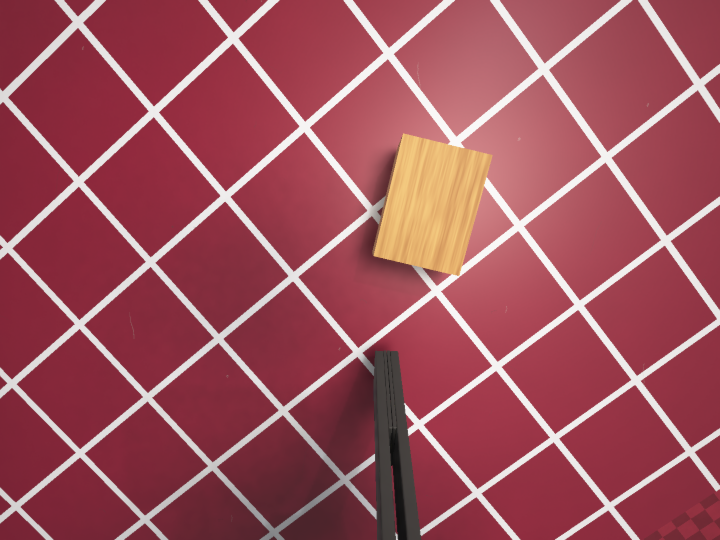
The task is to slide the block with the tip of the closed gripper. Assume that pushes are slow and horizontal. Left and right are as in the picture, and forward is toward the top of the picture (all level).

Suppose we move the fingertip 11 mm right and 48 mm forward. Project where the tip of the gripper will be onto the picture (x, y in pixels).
[413, 253]

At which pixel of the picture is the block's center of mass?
[426, 208]

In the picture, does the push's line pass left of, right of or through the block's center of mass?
Through it

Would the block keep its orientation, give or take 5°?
Yes

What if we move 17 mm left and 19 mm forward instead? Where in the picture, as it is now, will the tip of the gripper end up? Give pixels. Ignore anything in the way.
[343, 325]
